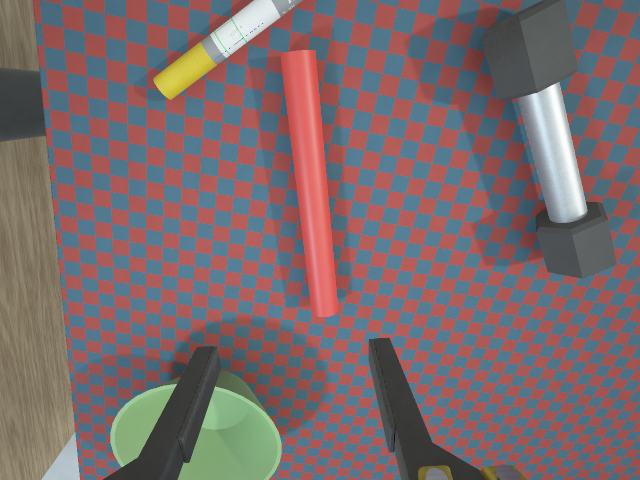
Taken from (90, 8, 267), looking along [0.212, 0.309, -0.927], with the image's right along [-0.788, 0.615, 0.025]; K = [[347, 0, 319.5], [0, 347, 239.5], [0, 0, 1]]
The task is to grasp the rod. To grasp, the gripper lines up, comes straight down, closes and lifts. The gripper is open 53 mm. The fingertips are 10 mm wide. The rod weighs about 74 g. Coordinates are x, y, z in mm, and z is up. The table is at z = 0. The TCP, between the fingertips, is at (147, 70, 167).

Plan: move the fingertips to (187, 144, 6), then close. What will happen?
It's held firmly, and lifts cleanly.

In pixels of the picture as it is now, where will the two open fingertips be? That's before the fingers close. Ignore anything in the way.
(290, 306) and (351, 304)

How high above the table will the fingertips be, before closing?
6 mm

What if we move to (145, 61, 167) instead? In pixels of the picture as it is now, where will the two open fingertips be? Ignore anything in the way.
(205, 338) and (357, 331)

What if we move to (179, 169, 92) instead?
(317, 396) and (396, 393)
